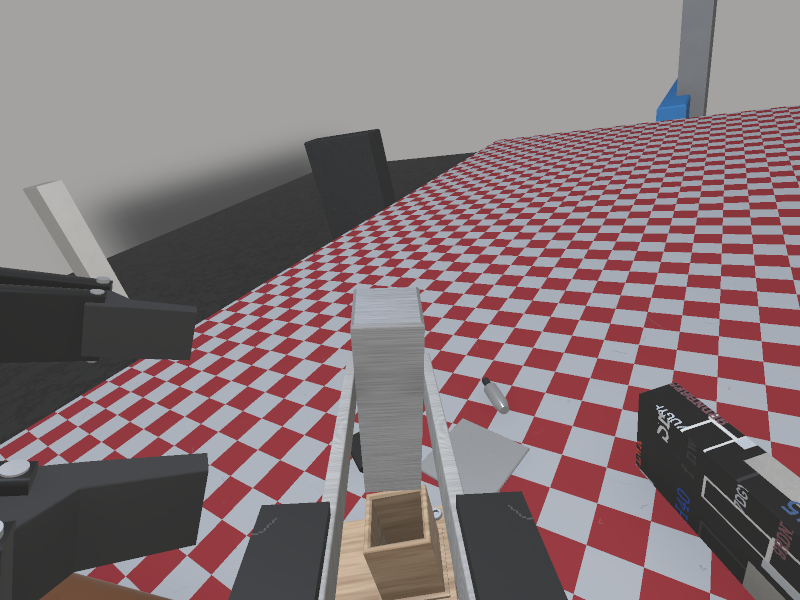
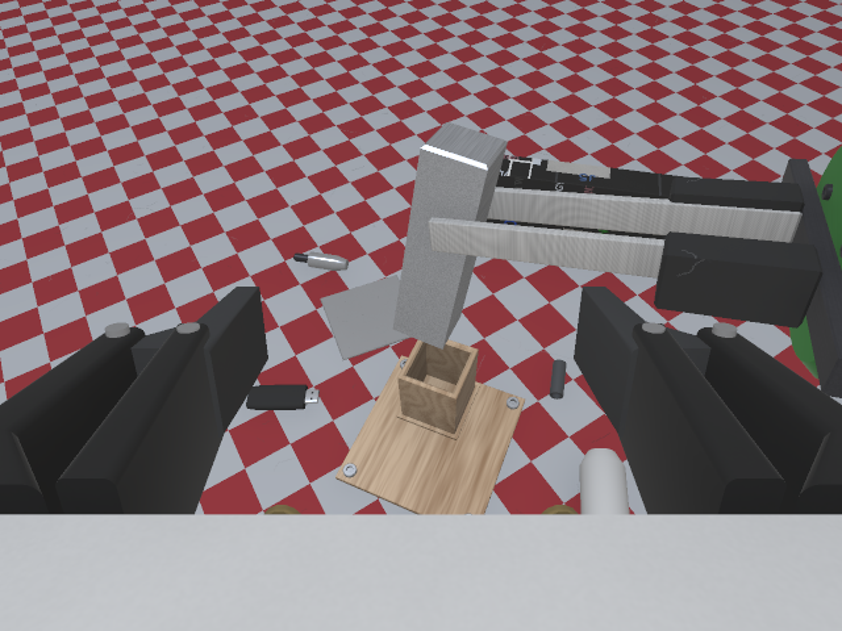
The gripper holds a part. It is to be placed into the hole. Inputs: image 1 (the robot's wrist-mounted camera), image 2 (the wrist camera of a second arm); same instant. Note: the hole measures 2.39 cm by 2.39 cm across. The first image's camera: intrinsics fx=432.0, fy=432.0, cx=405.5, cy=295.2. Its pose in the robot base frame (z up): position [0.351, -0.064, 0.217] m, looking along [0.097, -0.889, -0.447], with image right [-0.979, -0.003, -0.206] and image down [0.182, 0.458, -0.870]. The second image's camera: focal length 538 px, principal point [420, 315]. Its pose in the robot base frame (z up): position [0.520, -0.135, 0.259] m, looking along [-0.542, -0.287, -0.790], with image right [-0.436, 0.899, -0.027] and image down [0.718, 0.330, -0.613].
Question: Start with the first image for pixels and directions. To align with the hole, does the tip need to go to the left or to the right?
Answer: Left

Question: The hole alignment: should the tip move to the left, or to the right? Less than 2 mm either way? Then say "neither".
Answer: Left

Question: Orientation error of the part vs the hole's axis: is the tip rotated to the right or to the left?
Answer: Left

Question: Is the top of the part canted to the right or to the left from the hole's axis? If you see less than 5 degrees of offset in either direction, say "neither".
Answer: Right
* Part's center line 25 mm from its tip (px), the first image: [391, 430]
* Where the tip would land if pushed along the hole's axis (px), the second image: [428, 352]
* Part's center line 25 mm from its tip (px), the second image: [436, 282]
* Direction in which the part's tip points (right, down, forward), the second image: [-0.14, 0.71, 0.69]
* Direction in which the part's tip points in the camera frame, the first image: [0.00, 0.84, 0.53]
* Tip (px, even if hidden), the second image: [427, 324]

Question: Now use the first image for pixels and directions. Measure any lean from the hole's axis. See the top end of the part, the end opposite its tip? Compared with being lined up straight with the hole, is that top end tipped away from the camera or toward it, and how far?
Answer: Toward the camera, 8 degrees.
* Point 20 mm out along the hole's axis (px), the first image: [386, 486]
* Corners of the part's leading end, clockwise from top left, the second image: [414, 302], [456, 318], [440, 348], [396, 330]
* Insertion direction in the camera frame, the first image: [0.21, 0.87, 0.45]
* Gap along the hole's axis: 23 mm
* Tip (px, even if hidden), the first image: [392, 468]
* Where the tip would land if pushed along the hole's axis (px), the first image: [402, 501]
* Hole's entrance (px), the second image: [438, 362]

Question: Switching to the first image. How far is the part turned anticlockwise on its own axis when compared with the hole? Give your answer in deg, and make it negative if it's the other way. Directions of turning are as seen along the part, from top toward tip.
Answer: 1
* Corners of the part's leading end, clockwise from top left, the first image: [368, 449], [414, 447], [417, 488], [368, 491]
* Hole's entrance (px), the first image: [396, 516]

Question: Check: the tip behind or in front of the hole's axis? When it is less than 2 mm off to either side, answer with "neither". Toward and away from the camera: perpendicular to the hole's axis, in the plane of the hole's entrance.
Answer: Behind

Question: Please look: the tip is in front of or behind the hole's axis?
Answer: Behind

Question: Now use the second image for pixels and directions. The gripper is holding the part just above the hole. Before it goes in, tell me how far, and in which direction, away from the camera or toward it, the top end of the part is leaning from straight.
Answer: 8 degrees, away from the camera

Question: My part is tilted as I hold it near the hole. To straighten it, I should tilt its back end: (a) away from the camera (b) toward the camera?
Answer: b

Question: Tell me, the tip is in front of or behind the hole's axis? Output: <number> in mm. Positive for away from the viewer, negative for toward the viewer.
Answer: 6

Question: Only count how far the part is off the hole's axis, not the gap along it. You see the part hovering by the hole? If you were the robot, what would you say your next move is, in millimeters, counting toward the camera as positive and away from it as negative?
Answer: +6 mm
